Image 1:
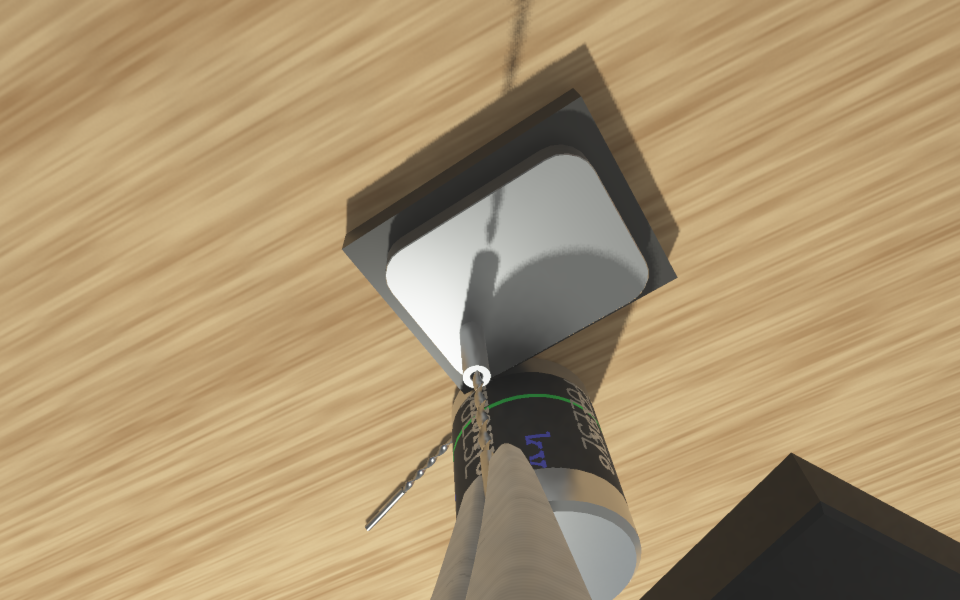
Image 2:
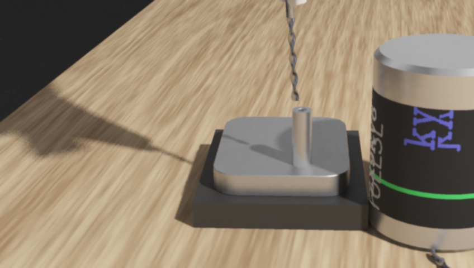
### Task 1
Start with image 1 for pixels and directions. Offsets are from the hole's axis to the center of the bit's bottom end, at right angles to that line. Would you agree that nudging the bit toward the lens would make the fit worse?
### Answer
Yes
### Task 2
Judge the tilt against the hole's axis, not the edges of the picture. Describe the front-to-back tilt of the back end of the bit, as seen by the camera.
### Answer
Leaning toward the camera
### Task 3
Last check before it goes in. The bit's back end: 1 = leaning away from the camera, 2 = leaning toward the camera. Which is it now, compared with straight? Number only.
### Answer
2
